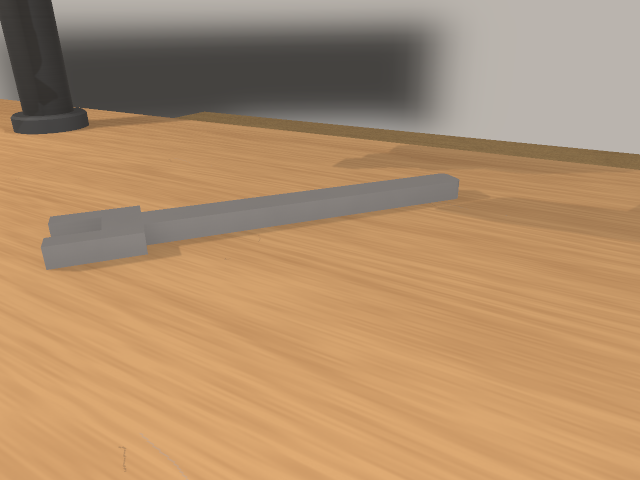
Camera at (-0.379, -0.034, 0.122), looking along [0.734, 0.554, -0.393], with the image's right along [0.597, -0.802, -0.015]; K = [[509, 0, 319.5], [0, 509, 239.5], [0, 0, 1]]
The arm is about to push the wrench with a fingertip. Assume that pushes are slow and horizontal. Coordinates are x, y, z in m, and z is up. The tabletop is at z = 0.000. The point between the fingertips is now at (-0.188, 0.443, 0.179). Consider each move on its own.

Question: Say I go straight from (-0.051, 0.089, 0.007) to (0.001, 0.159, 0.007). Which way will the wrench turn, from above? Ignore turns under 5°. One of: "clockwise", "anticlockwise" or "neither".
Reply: anticlockwise

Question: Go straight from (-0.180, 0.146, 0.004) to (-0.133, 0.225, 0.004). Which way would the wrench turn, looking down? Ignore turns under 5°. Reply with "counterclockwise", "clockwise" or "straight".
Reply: clockwise

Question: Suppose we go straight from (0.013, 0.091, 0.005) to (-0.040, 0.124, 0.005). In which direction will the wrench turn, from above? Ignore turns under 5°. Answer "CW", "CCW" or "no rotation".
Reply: no rotation

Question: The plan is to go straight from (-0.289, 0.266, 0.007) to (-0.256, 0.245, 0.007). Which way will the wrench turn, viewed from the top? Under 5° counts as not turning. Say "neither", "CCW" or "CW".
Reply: neither

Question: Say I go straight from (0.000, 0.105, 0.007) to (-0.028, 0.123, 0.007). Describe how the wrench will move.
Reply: It slides along with almost no turn.
